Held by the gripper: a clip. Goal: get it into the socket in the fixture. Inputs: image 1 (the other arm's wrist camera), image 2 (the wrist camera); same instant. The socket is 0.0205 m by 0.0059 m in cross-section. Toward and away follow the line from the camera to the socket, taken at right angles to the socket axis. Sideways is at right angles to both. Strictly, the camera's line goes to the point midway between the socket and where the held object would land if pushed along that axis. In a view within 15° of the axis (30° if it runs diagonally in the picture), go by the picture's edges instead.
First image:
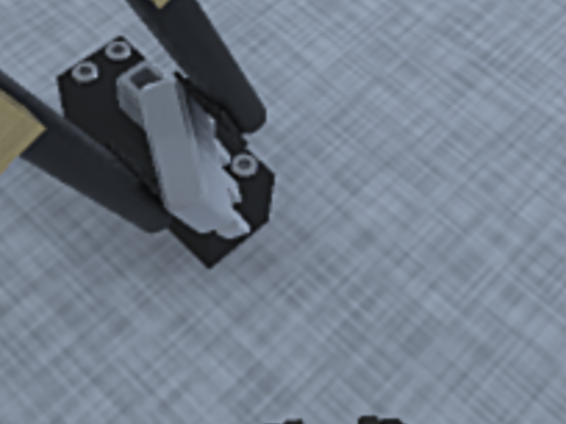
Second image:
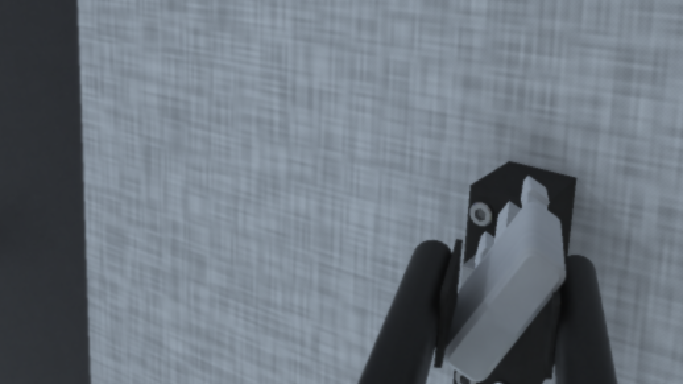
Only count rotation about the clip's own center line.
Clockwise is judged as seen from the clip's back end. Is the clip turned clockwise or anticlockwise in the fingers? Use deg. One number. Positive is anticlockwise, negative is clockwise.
-31
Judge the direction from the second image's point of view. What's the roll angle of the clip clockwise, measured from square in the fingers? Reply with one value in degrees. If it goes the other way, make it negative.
31
